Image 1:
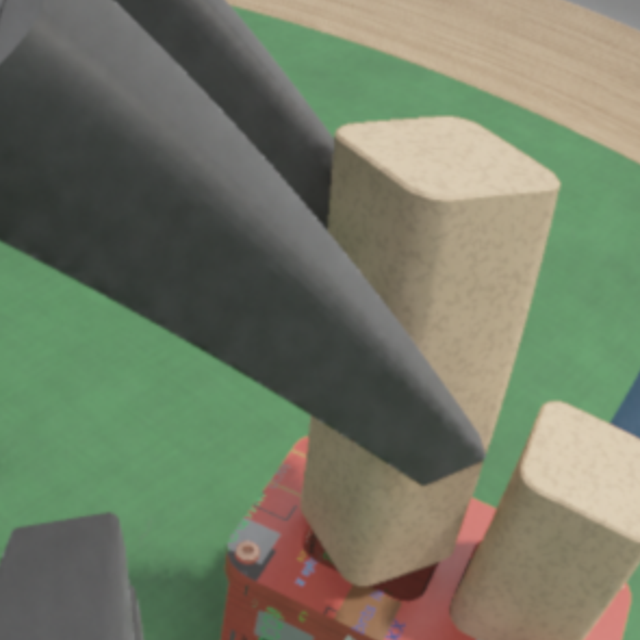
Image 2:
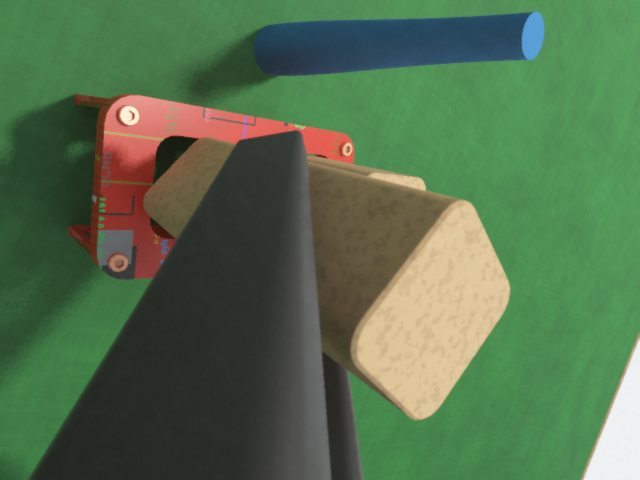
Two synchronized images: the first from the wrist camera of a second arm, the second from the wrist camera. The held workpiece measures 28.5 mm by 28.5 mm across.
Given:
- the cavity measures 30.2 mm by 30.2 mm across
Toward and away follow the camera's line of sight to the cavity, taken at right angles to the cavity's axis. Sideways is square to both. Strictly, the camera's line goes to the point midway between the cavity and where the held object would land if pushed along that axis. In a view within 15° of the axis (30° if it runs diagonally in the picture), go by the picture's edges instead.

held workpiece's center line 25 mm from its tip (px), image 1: (395, 444)
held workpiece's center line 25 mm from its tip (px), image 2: (245, 219)
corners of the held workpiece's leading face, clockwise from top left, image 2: (206, 132), (262, 196), (204, 261), (137, 202)

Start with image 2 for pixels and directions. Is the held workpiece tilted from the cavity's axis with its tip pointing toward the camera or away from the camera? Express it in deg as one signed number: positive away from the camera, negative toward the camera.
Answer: +3
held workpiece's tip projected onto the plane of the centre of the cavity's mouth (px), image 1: (372, 538)

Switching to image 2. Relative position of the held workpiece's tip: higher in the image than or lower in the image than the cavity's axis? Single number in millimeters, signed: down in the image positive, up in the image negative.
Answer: +2.2

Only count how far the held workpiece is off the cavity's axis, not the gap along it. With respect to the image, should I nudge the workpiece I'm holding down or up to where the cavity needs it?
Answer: up
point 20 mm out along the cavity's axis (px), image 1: (399, 474)
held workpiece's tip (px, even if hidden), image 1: (376, 526)
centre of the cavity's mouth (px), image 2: (202, 190)
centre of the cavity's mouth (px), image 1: (379, 534)
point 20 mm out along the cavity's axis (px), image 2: (236, 203)
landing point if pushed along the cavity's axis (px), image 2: (198, 196)

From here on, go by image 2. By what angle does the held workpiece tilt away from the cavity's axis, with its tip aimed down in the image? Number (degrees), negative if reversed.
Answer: -2
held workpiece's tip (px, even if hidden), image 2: (205, 199)

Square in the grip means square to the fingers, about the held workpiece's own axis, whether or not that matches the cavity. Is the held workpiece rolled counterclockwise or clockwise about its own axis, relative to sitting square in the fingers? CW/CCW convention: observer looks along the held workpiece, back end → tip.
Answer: counterclockwise

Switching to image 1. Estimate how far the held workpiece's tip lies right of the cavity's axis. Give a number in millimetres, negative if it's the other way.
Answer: -1.2
